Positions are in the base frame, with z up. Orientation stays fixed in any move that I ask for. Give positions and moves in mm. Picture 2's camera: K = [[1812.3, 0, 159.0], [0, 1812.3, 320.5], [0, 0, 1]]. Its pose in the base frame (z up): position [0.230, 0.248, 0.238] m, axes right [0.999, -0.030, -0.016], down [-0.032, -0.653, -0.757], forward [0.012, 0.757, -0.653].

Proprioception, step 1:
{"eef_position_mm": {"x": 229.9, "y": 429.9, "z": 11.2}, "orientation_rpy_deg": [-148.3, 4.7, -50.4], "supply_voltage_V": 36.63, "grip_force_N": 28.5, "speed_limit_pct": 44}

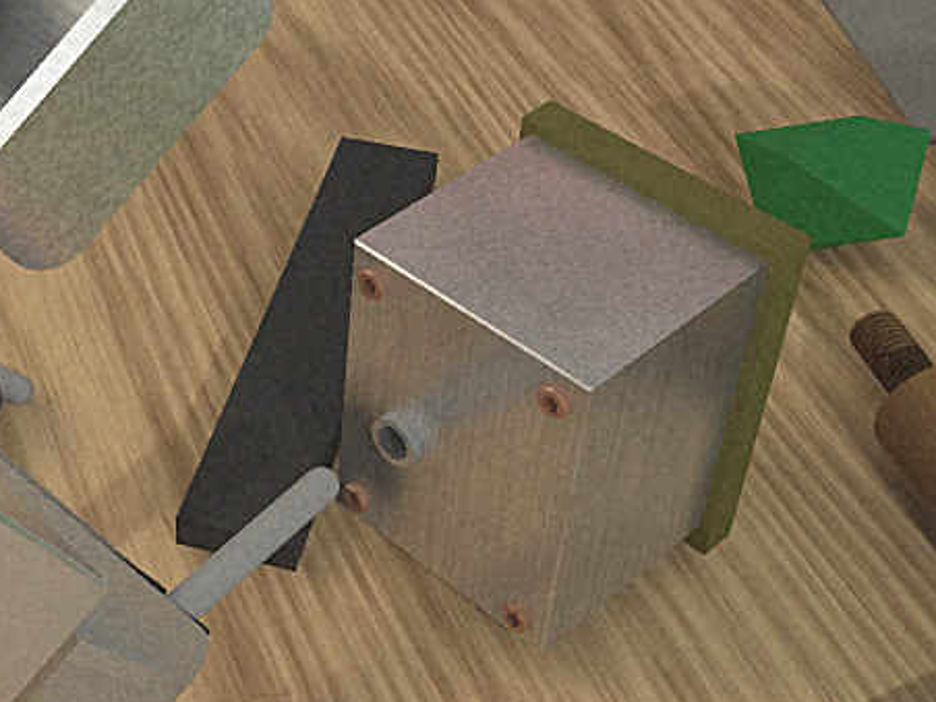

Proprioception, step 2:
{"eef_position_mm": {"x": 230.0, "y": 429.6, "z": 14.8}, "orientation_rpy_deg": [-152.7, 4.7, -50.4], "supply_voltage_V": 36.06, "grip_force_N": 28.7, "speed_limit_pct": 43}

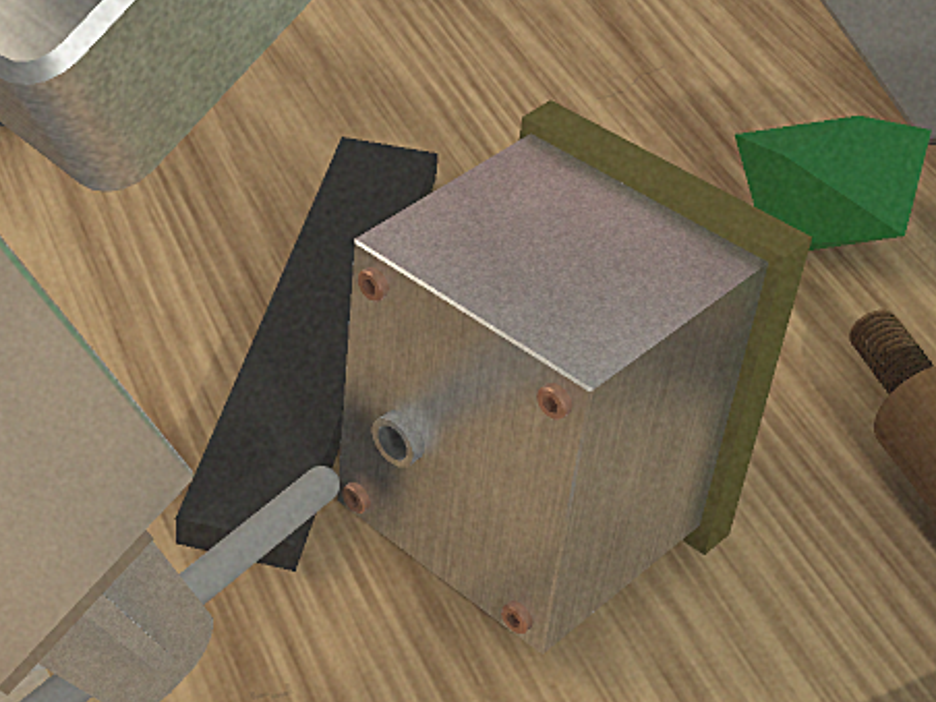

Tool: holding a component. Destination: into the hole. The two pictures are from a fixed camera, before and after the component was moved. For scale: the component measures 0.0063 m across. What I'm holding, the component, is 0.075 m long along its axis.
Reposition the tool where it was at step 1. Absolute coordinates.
{"x": 229.9, "y": 429.9, "z": 11.2}
